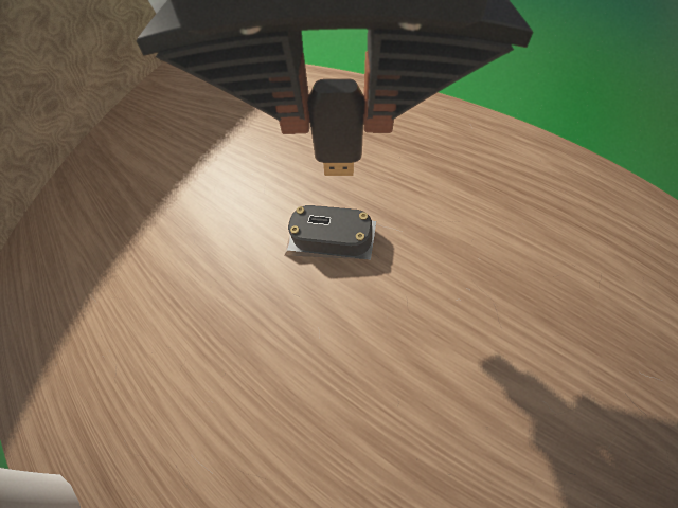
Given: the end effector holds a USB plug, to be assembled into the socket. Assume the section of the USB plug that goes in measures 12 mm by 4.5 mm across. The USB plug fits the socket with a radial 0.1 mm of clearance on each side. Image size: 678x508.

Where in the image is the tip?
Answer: [339, 171]
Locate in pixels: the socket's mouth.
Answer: [319, 220]
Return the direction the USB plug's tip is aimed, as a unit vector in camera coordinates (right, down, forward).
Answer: [0.02, 0.38, 0.93]
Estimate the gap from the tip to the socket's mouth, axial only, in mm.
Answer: 55.6
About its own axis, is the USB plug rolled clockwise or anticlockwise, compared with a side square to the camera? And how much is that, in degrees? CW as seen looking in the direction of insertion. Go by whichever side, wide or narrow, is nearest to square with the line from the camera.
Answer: 2° clockwise
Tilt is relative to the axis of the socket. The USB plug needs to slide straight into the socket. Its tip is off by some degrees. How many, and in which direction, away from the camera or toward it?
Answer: 6 degrees, away from the camera.
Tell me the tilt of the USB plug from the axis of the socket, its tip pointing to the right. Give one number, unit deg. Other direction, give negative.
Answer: -3
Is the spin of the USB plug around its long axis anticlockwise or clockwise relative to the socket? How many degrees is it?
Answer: 9° anticlockwise
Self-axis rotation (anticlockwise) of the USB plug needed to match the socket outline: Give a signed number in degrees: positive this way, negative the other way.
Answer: -9
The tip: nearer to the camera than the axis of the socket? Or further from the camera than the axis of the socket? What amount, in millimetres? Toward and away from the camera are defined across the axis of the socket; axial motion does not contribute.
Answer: 15.7 mm nearer
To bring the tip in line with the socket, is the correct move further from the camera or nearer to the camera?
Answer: further
